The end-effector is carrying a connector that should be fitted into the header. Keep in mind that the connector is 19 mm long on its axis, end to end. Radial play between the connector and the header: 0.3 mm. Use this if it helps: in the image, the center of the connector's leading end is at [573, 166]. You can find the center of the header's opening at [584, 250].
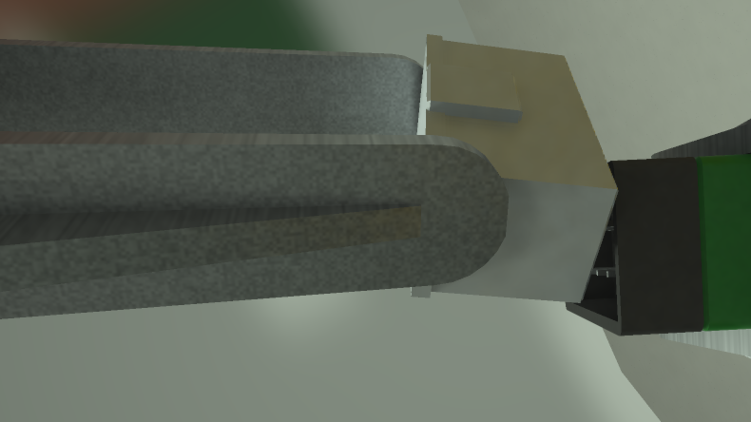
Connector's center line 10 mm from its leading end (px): [491, 158]
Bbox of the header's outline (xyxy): [561, 174, 618, 322]
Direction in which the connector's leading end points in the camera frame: [0.99, 0.08, 0.13]
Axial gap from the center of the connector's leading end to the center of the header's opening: 1.7 mm
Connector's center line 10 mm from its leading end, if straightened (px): [490, 170]
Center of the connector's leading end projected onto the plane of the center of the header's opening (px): [587, 166]

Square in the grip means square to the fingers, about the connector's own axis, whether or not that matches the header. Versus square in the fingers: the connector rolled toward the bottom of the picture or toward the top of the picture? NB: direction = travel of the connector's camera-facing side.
Down

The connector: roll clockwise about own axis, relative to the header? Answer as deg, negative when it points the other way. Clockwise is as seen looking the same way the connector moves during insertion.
38

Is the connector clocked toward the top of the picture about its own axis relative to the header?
No

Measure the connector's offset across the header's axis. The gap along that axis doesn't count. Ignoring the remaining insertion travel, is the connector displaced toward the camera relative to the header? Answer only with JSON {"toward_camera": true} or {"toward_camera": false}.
{"toward_camera": true}

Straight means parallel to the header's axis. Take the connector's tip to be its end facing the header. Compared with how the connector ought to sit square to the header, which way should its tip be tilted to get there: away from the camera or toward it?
Toward it

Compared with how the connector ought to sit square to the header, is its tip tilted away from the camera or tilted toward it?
Away from the camera

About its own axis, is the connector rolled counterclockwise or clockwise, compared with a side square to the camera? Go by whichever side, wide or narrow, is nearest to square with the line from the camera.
Clockwise

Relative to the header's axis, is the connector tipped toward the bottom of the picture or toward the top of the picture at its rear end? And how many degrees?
Up, 8°

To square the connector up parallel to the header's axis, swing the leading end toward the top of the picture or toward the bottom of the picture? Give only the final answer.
Up
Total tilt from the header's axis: 10°
